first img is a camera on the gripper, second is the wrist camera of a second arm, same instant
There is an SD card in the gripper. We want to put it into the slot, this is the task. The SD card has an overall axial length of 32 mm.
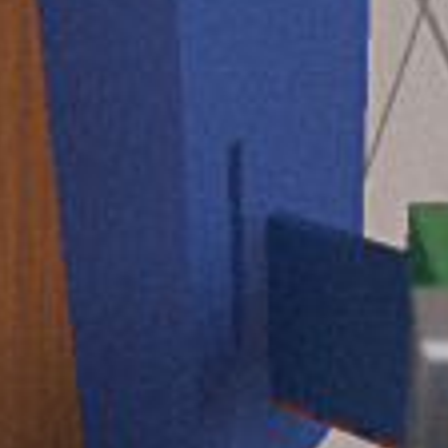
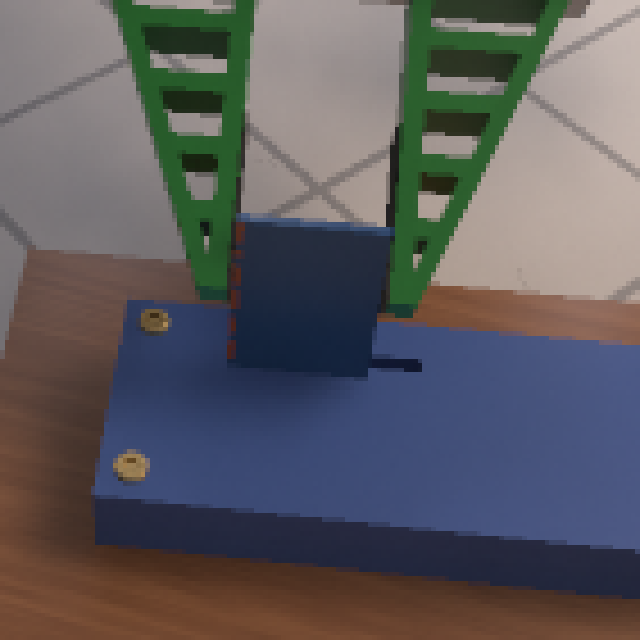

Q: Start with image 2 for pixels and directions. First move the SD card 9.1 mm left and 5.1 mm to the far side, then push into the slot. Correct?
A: No. That move goes the wrong way. Tilt the SD card's back end 7° to the near side, pivoting on its leading end. Shift the SD card 9.1 mm right and 5.1 mm to the far side. Then push it straight in.

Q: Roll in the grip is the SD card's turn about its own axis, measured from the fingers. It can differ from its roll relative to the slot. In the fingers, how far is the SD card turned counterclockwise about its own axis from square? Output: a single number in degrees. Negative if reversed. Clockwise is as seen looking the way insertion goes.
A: 0

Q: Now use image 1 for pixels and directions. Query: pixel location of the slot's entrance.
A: [237, 249]

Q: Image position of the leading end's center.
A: [272, 308]

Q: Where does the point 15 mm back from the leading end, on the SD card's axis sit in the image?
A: [391, 352]

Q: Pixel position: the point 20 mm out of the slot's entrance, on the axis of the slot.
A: [417, 295]

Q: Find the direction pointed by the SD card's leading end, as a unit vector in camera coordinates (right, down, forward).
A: [-0.83, -0.29, 0.48]

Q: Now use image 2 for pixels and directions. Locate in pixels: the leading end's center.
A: [296, 368]

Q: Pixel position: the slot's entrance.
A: [351, 359]

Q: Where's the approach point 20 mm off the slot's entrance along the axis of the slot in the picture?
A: [364, 284]

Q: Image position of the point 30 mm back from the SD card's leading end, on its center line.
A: [313, 233]

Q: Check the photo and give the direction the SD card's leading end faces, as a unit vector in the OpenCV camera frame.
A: [-0.03, 0.73, 0.69]

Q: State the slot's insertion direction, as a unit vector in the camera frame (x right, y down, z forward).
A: [-0.01, 0.63, 0.77]

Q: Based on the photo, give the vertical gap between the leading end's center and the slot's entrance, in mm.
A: 1.7 mm

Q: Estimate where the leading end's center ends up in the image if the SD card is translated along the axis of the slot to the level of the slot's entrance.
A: [295, 374]

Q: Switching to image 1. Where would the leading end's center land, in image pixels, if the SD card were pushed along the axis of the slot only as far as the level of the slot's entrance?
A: [258, 304]

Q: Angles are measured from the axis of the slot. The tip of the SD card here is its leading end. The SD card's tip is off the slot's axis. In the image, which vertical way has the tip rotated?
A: Up

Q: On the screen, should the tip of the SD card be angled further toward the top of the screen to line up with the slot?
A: No
